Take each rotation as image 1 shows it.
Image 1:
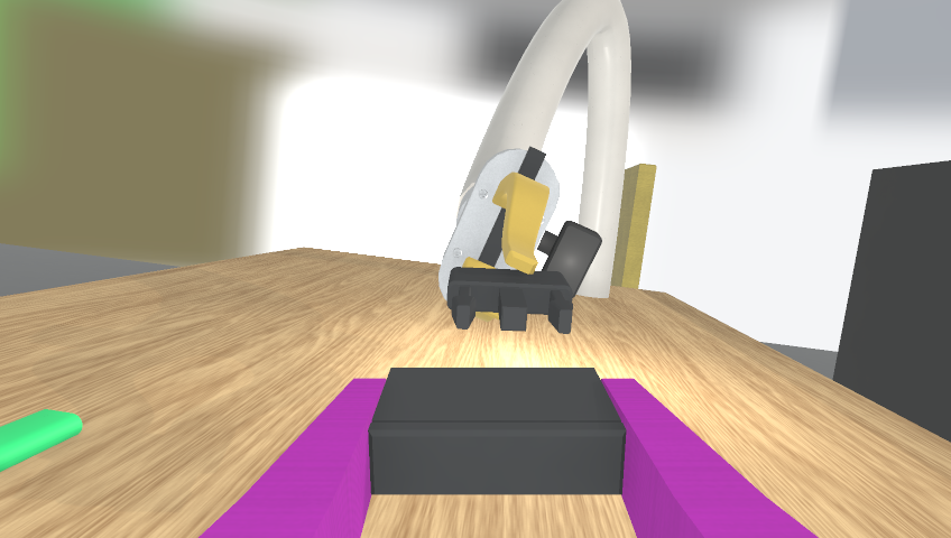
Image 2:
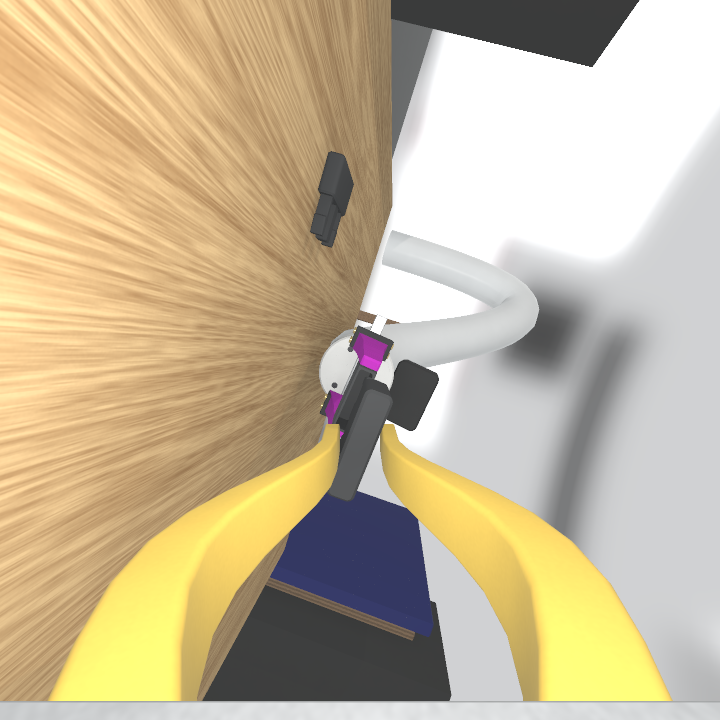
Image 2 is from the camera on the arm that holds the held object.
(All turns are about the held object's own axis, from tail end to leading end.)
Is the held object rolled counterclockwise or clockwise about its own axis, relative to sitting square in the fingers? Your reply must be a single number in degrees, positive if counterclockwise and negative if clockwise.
+21
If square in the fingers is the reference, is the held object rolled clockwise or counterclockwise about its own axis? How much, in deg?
21 degrees counterclockwise
